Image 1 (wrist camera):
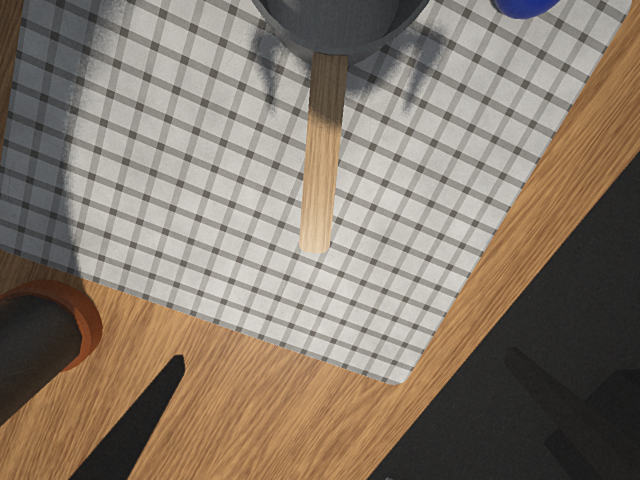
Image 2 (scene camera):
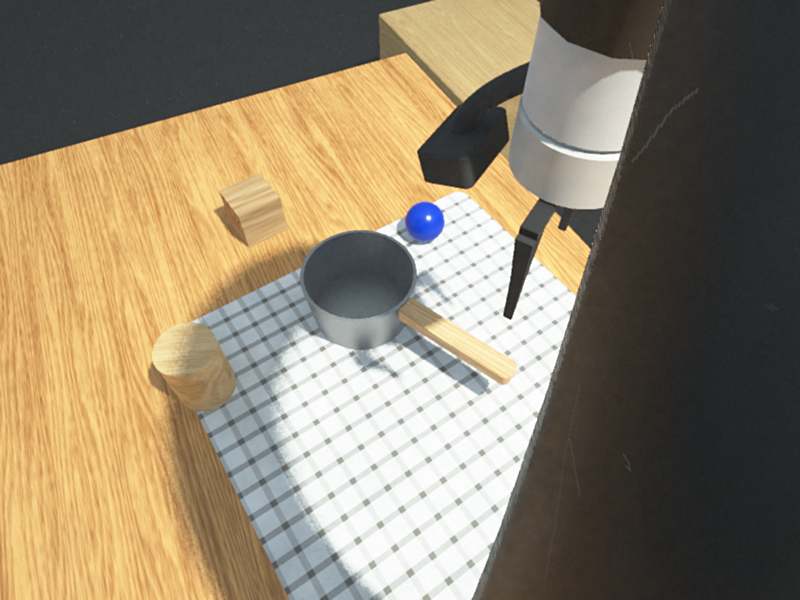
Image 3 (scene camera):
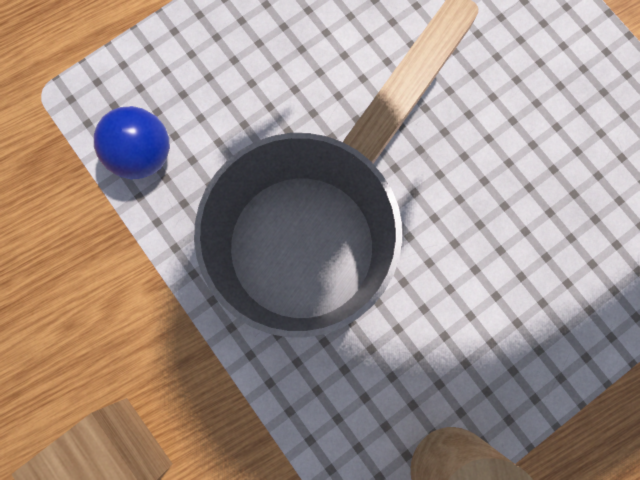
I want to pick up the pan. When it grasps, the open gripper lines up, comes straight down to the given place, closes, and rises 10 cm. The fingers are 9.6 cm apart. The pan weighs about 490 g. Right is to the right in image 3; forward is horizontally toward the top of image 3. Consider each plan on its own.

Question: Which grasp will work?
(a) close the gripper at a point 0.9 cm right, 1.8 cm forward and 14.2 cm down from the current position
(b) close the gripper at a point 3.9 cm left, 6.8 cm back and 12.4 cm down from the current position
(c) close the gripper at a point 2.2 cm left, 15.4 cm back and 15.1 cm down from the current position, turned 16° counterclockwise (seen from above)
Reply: (c)

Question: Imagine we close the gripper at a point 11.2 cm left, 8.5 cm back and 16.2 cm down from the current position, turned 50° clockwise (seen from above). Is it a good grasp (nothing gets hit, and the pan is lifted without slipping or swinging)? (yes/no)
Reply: yes

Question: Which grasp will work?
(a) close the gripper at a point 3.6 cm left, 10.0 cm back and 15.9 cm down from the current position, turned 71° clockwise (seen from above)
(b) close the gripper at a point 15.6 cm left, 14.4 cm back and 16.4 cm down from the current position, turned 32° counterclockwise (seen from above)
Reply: (b)

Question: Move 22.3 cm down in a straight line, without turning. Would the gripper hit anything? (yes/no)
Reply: yes

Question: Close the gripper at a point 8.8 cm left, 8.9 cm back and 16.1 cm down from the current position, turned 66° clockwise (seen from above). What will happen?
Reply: It's held firmly, and lifts cleanly.
